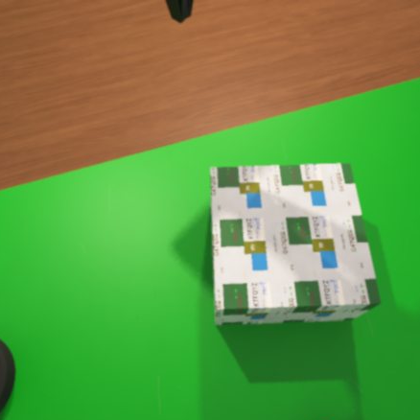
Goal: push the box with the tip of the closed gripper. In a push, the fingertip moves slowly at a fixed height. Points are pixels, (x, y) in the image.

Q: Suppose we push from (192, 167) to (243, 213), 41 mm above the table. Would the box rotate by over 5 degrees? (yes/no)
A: no
